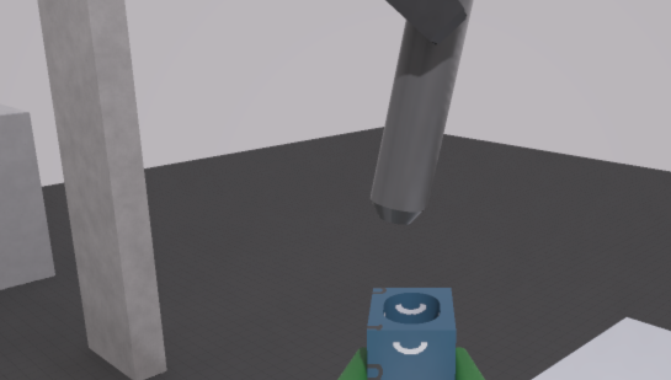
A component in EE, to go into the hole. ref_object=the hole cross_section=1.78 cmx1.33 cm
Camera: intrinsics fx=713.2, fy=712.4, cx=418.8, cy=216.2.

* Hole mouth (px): [411, 307]
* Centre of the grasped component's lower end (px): [396, 217]
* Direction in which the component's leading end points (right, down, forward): [-0.21, 0.94, 0.26]
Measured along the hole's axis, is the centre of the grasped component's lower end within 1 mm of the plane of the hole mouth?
No
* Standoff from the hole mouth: 22.2 mm
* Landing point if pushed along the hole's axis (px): [396, 308]
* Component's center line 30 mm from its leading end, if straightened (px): [395, 82]
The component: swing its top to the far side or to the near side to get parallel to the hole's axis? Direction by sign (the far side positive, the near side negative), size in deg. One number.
-1
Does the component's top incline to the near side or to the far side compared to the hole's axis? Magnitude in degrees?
Far side, 1°
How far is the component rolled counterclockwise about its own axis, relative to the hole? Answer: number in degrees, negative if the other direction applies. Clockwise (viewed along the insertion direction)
-11
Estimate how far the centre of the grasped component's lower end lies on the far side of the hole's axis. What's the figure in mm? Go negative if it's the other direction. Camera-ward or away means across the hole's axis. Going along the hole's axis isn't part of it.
-0.3
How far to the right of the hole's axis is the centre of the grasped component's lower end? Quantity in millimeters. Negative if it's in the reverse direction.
-3.6
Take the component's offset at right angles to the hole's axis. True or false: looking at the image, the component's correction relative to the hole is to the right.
True
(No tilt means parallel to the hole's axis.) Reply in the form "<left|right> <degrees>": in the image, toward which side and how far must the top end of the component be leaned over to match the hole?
left 12
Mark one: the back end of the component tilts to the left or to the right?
right
